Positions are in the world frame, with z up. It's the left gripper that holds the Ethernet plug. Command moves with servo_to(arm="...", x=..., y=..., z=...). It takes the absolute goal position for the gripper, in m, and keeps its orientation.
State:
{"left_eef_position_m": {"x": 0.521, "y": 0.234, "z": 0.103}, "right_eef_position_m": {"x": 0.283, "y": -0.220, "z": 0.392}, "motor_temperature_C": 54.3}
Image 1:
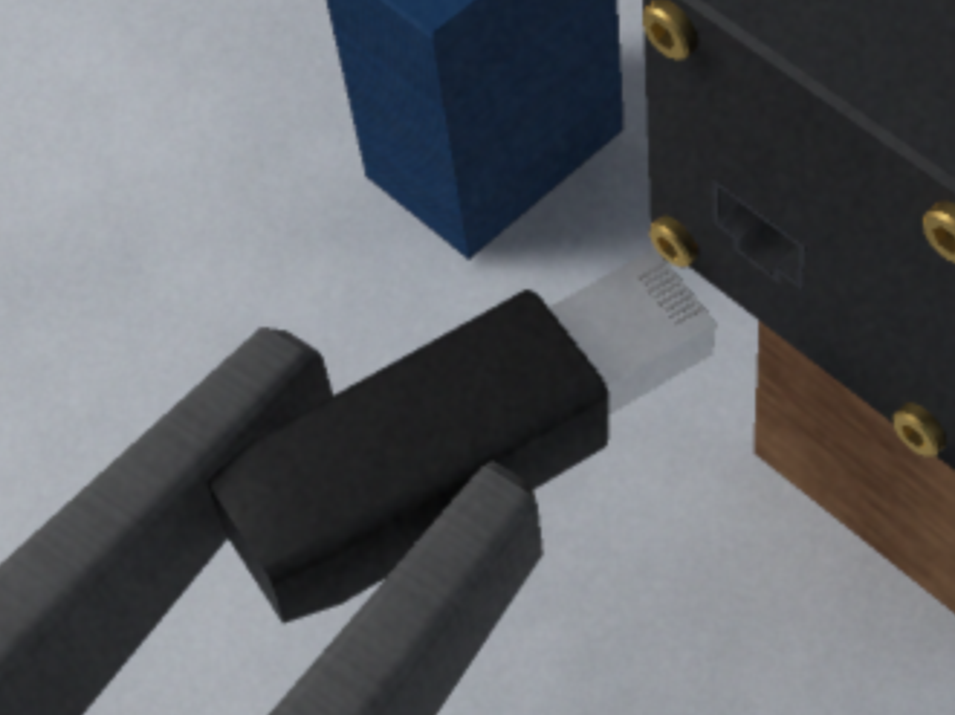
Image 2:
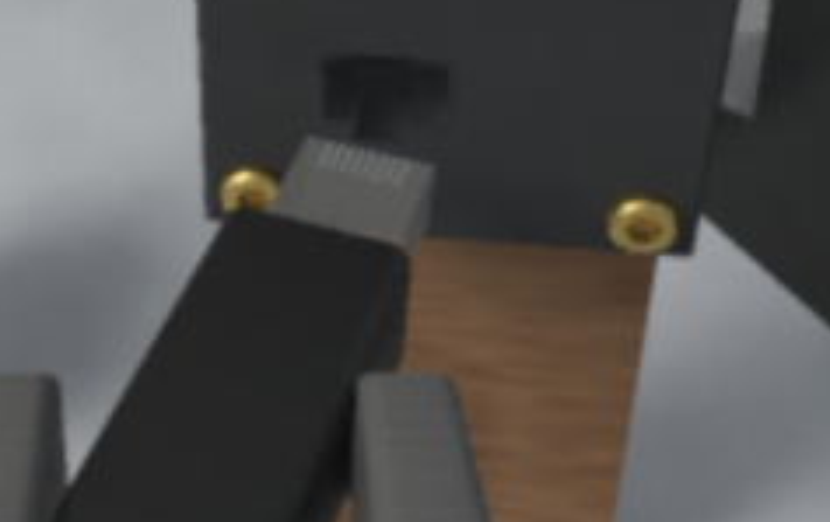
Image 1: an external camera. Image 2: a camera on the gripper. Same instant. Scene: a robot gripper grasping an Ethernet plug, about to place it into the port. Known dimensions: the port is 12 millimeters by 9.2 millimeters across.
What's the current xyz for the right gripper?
{"x": 0.283, "y": -0.220, "z": 0.392}
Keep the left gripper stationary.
servo_to(arm="left", x=0.521, y=0.234, z=0.103)
